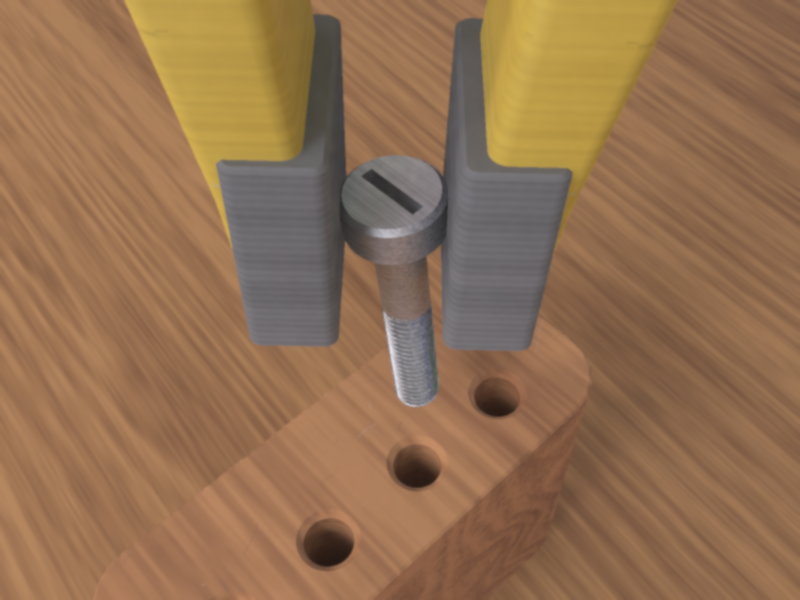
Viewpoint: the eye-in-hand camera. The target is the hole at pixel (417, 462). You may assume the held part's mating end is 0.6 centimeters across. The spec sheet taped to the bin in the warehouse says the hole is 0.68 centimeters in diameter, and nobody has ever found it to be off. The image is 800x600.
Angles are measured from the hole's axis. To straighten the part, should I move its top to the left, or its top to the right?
Top to the right
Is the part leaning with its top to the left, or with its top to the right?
Top to the left
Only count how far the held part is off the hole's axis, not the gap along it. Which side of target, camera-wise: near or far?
Far.
